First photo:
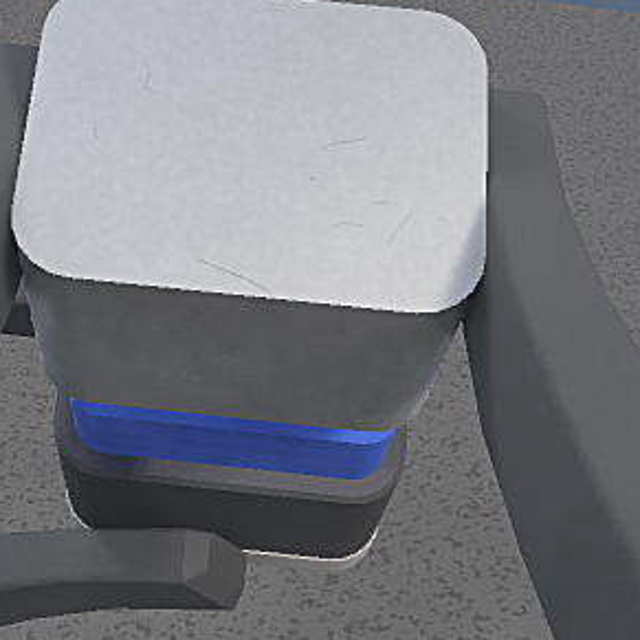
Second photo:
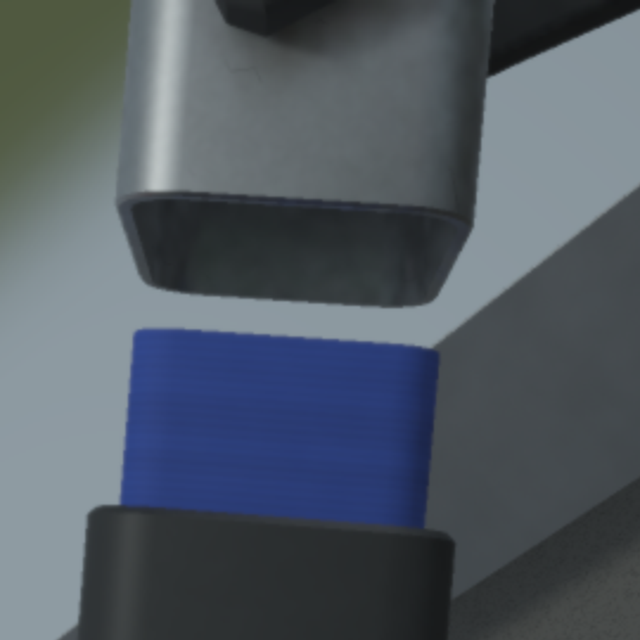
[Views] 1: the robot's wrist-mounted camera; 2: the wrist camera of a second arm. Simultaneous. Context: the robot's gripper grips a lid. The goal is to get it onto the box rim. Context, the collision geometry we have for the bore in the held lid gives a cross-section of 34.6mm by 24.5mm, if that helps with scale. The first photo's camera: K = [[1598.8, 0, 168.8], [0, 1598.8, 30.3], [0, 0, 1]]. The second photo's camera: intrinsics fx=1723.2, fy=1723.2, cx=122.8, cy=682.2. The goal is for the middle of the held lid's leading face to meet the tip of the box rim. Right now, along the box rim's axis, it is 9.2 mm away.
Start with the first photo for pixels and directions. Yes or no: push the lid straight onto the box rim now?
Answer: Yes. It's lined up and straight, so slide it straight on.

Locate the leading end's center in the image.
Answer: [240, 283]

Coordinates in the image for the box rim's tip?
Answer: [239, 318]

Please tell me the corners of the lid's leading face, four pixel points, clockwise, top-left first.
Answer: [71, 141], [434, 177], [427, 439], [32, 397]

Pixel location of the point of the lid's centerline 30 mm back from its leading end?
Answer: [254, 147]

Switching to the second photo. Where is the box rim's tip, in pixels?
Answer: [283, 370]

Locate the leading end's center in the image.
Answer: [289, 258]

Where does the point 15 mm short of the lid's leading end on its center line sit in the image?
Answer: [305, 75]

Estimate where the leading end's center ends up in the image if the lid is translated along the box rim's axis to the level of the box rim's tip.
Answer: [280, 369]

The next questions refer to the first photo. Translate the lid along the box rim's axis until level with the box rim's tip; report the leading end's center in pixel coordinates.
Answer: [237, 315]
